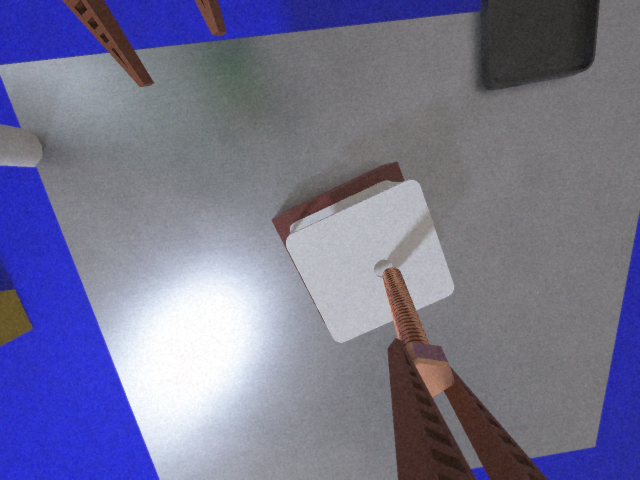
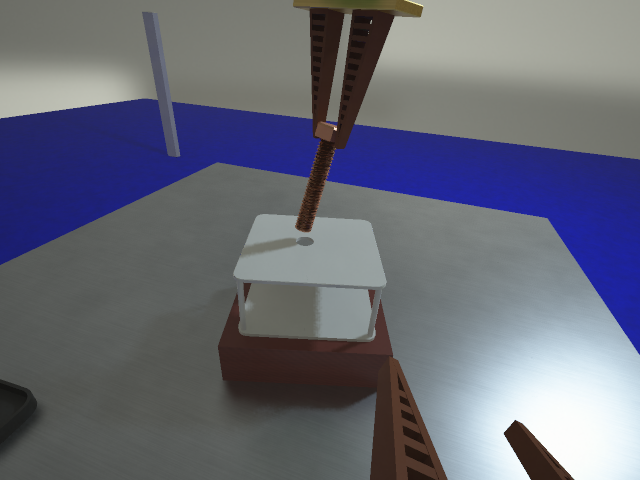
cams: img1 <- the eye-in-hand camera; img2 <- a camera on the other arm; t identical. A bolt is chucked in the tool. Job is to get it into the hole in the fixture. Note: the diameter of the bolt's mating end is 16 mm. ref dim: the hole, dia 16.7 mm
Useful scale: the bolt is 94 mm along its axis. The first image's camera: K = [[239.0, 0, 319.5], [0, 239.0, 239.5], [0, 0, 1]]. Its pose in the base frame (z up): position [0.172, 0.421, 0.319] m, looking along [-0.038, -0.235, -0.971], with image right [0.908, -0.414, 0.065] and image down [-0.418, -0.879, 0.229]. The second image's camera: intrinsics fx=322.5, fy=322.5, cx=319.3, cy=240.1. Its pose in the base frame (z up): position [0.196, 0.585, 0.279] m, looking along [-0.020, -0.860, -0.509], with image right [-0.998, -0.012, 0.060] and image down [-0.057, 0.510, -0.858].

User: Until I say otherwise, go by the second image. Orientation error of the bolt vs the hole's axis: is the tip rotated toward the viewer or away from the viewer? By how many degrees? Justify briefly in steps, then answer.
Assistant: If it were straight, the bolt would be seen about 61° from end-on
It's seen about 67° from end-on
Its back end leans 67 - 61 = 6° away from the viewer, so its tip points toward the viewer
Answer: 6° toward
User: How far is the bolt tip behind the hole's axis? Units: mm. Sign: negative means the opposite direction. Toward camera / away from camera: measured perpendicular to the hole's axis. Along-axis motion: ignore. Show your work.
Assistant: The second image: tip at [302, 228], hole at [304, 241]
The first image: tip at [391, 274], hole at [383, 268]
Let g be the gap along the axis, d the offset away from the second image's camera, and s the offset to the right in the second image
s ≈ -2.4 mm
In the second image it looks 11.3 mm out along the axis: 0.86 g + 0.51 d = 11.3
In the first image it looks 8.2 mm out along the axis: 0.46 g + 0.85 d - 0.26 s = 8.2
Solving: g = 11.6 mm, d = 2.7 mm
Answer: +2.7
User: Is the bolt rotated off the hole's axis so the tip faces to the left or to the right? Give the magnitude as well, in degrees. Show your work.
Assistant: Tip at [302, 228]
50 mm back along its center line: [318, 177]
If it were straight, that would be at [304, 176]
The difference has a component of 13.3 px to the right
At about 1.17 px/mm, that's 13.3 / 1.17 = 11.4 mm
Its back end leans asin(11.4 / 50) = 13° that way, so its tip points to the left
Answer: 13° left
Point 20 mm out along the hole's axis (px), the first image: [391, 277]
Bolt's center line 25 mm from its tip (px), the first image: [397, 293]
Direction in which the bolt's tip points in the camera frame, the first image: [0.10, -0.41, 0.91]
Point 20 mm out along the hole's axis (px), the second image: [305, 222]
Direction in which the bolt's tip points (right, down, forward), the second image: [-0.28, 0.87, 0.40]
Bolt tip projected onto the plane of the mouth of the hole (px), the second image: [302, 239]
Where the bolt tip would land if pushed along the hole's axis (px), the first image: [386, 270]
